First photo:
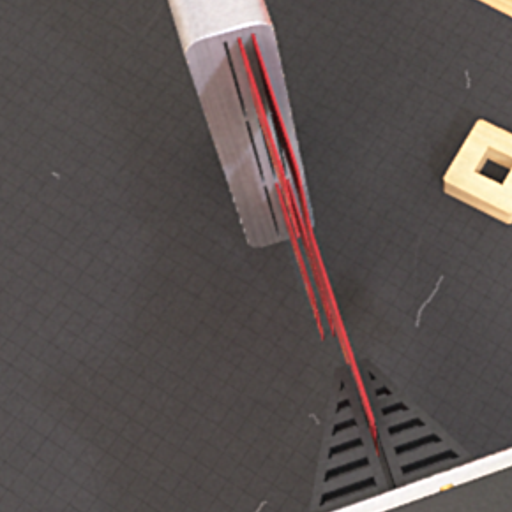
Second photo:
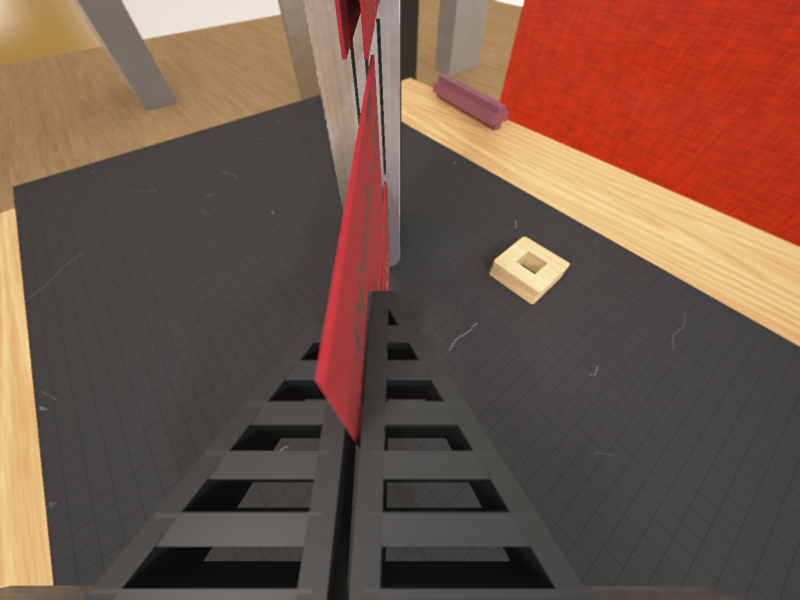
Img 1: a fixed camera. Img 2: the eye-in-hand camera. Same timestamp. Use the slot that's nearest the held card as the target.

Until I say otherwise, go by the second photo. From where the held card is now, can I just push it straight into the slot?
Yes. It's lined up and straight, so slide it straight in.
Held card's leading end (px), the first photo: [304, 222]
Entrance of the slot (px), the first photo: [279, 146]
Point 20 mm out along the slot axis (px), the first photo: [294, 191]
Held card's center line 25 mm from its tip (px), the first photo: [324, 282]
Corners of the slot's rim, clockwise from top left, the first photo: [270, 115], [273, 114], [287, 173], [284, 174]
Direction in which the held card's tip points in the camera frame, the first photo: [-0.33, -0.84, 0.42]
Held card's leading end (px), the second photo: [378, 156]
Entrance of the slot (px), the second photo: [382, 111]
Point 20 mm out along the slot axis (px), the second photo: [380, 136]
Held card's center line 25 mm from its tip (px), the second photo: [375, 204]
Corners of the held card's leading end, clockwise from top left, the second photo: [371, 60], [374, 60], [383, 219], [381, 219]
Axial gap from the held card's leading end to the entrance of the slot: 33.6 mm
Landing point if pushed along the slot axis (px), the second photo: [382, 111]
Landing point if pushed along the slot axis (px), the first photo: [279, 146]
